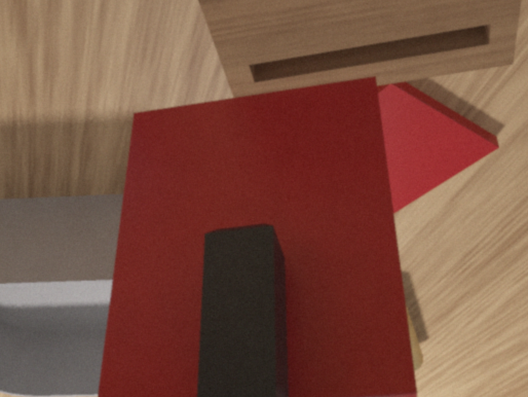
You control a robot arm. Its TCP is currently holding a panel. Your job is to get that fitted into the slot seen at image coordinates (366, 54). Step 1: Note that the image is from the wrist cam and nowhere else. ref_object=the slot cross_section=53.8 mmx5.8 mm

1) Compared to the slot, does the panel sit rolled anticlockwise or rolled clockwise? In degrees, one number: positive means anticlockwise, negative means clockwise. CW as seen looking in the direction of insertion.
-1
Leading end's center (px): [253, 102]
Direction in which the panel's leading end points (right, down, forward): [0.00, -0.85, 0.53]
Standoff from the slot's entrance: 13.8 mm
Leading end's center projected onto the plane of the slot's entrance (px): [253, 57]
